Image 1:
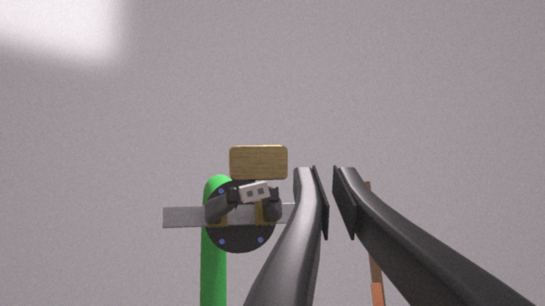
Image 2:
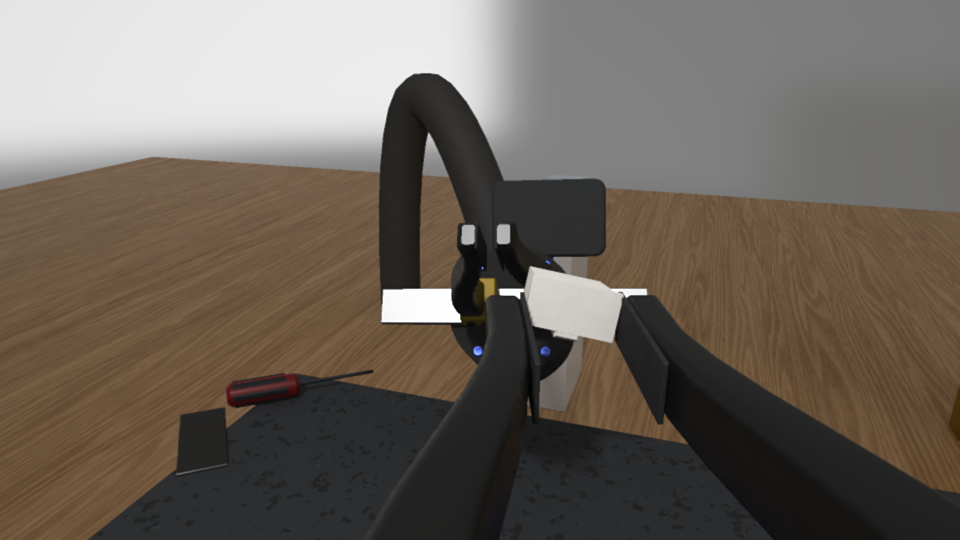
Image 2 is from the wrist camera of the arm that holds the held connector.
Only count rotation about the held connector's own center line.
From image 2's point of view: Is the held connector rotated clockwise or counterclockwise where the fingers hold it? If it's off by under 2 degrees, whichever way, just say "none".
clockwise
